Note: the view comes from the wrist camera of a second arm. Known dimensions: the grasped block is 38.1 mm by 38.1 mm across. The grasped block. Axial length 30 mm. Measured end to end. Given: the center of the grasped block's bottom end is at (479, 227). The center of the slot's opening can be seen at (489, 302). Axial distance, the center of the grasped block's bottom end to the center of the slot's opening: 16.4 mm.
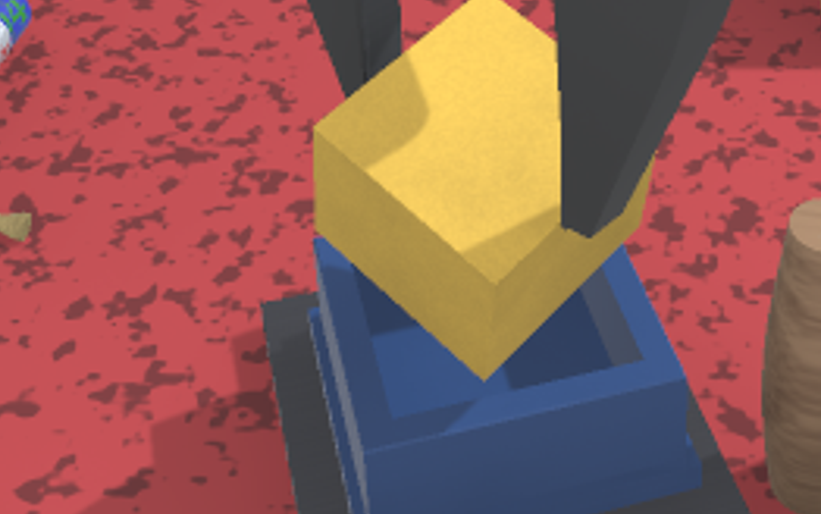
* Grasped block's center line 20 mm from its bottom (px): (486, 161)
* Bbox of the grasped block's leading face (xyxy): [315, 92, 639, 382]
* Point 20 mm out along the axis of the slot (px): (485, 208)
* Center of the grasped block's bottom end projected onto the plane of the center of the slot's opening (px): (483, 304)

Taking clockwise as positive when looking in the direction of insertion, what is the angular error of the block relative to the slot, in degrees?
-33°

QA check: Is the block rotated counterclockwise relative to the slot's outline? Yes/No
Yes

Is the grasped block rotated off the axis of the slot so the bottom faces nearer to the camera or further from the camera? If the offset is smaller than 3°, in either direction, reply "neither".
Further

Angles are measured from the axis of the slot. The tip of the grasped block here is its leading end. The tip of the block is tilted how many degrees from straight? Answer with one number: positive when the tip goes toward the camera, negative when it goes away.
-20°

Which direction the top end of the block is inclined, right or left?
It is inclined to the right.

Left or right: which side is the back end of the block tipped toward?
Right
